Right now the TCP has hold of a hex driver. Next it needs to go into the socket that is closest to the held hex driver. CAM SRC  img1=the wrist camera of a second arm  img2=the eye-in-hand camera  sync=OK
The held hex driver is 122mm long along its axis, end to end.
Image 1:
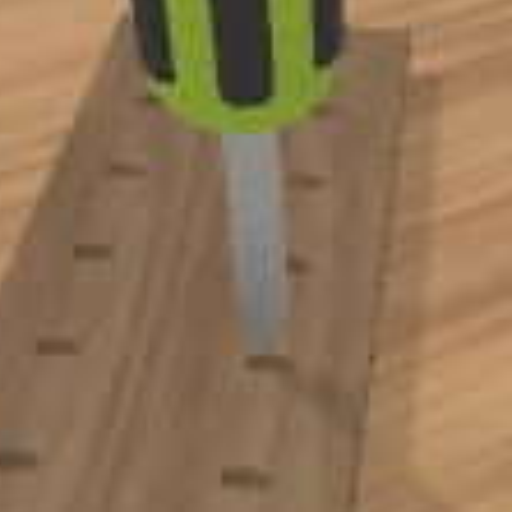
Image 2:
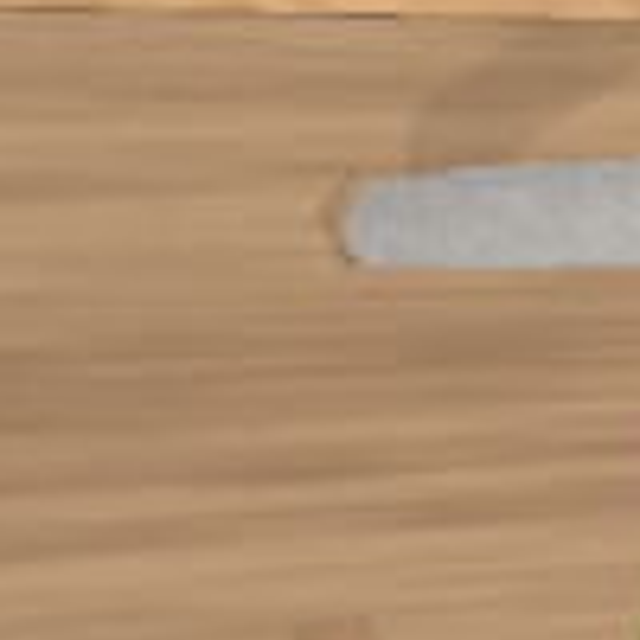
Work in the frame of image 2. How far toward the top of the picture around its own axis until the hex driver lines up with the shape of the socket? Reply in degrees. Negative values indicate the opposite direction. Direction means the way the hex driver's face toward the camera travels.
3
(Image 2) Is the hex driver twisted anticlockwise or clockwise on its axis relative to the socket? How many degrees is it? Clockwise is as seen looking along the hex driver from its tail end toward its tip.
3 degrees anticlockwise
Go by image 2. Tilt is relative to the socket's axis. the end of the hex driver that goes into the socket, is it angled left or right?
left
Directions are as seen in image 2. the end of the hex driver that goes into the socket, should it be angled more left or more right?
right
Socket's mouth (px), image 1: (270, 361)
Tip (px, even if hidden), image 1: (266, 326)
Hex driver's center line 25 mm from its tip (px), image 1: (258, 235)
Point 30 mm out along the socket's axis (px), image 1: (275, 181)
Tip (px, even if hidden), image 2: (382, 221)
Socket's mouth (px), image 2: (379, 212)
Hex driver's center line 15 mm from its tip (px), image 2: (507, 216)
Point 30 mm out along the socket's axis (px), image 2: (401, 196)
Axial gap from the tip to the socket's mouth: 6.0 mm
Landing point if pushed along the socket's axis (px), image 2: (378, 224)
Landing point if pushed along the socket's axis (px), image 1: (265, 361)
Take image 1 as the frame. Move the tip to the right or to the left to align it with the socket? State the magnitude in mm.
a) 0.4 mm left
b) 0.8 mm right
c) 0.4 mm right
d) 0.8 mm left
b
